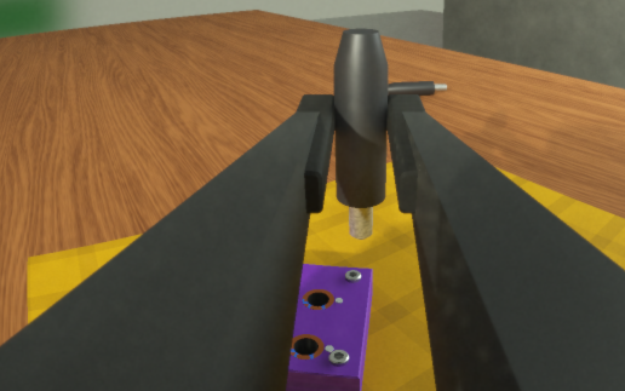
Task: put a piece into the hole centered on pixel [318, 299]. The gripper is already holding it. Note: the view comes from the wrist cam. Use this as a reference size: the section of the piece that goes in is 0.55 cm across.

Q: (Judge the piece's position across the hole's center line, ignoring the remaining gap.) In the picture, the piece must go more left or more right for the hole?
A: More left

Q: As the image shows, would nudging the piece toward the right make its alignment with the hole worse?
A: Yes

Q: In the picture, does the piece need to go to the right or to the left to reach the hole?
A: It needs to go to the left.

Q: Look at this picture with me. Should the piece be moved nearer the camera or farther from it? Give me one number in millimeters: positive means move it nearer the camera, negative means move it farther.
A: -8.3 mm
